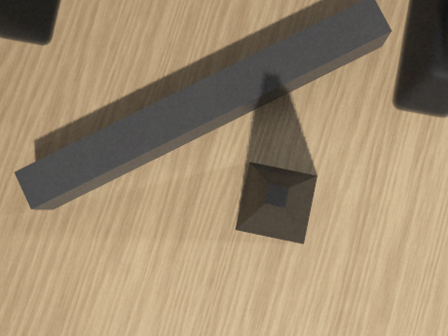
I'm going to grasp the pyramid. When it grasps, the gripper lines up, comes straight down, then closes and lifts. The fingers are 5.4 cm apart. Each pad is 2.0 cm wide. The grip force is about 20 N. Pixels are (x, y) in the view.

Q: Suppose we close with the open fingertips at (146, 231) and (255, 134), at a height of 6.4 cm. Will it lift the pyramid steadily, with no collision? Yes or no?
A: No
